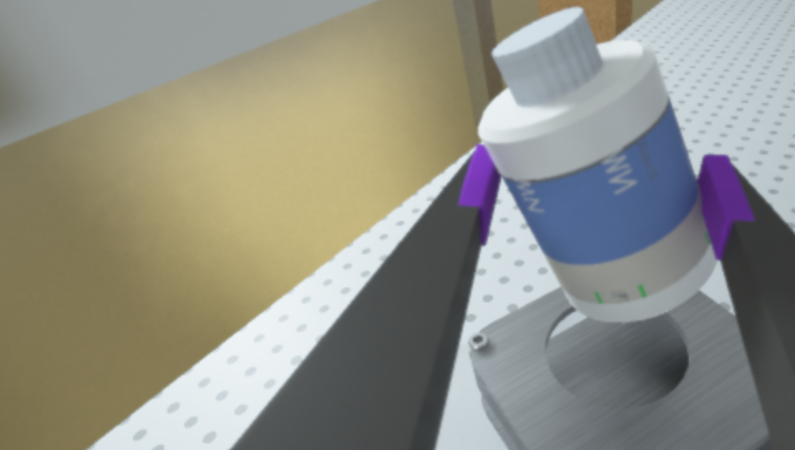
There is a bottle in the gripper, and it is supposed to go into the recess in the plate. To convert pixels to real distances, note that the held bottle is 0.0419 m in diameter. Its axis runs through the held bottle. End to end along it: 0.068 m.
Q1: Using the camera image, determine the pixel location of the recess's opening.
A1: (615, 345)
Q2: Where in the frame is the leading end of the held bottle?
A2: (639, 269)
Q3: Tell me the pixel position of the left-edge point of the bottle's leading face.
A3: (574, 284)
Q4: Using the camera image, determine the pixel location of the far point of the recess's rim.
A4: (617, 295)
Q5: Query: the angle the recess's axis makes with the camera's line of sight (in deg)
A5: 40°
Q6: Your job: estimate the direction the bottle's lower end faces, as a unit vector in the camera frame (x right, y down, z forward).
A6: [0.43, 0.78, 0.46]
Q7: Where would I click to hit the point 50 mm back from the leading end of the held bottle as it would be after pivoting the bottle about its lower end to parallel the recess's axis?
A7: (644, 94)
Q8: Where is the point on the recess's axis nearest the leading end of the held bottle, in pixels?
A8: (615, 267)
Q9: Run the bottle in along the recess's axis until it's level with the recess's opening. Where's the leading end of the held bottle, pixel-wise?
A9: (637, 348)
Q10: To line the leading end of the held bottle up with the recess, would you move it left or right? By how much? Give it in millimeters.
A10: Left, 6.6 mm
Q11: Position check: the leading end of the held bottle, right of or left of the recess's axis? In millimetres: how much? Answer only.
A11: Right, 6.6 mm
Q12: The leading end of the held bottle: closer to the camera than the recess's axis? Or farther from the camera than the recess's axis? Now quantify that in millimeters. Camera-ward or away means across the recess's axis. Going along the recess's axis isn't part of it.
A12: Closer, 0.4 mm
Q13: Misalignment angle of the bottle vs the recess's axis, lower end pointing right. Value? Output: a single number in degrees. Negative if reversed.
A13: 19
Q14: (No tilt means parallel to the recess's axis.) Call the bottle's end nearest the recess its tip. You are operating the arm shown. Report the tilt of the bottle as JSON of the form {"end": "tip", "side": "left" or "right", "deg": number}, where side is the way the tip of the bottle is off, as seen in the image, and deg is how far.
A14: {"end": "tip", "side": "right", "deg": 19}
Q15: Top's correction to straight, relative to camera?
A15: 2° toward the camera.
